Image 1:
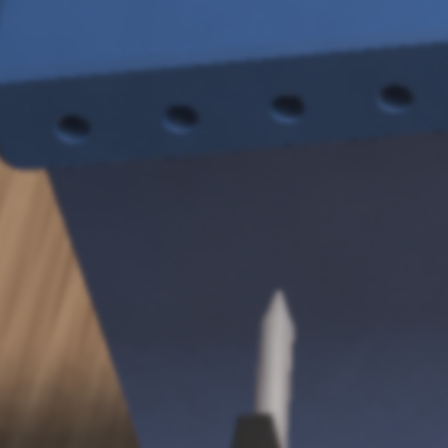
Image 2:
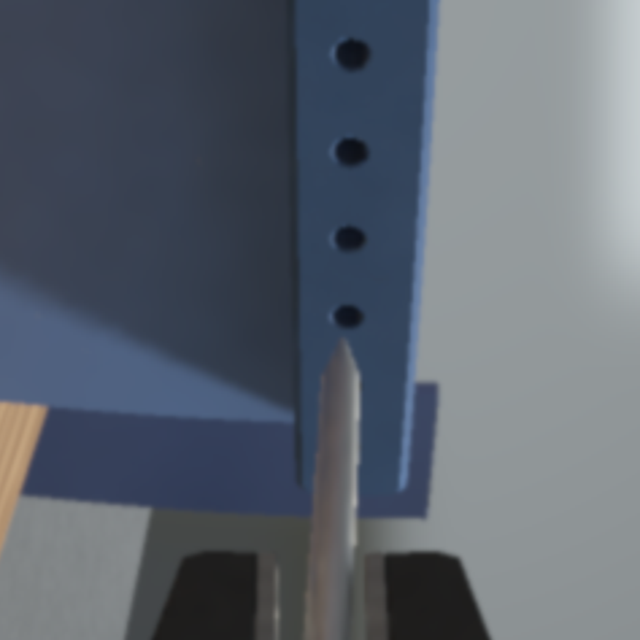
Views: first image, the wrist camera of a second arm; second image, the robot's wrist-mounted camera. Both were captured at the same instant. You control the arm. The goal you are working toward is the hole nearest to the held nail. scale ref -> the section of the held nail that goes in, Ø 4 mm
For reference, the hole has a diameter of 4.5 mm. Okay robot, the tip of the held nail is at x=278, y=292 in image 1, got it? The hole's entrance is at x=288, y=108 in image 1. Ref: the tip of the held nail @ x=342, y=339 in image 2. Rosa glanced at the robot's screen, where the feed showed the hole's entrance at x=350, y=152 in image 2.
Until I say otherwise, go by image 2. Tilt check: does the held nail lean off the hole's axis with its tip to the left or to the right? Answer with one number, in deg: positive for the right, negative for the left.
0
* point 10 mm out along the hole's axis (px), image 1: x=285, y=156
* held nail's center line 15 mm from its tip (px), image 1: x=273, y=381
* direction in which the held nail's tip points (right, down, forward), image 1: [-0.09, -0.69, 0.72]
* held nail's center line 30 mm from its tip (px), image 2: x=331, y=564
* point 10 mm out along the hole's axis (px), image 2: x=348, y=197
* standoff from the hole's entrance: 35.6 mm
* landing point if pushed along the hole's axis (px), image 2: x=349, y=153
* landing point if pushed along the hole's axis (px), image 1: x=290, y=109
